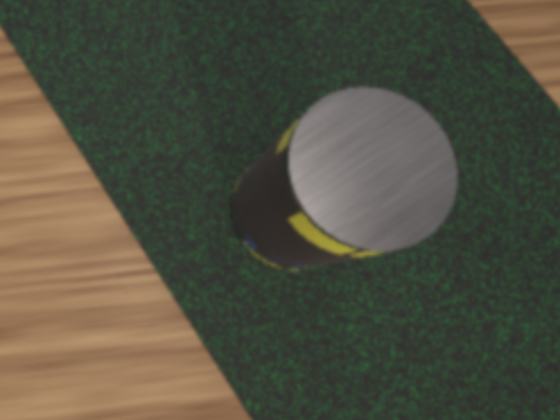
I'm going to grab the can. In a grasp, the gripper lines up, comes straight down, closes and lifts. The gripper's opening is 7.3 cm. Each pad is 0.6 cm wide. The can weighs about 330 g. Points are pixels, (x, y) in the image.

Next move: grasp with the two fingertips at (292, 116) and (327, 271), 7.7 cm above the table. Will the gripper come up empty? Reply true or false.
false
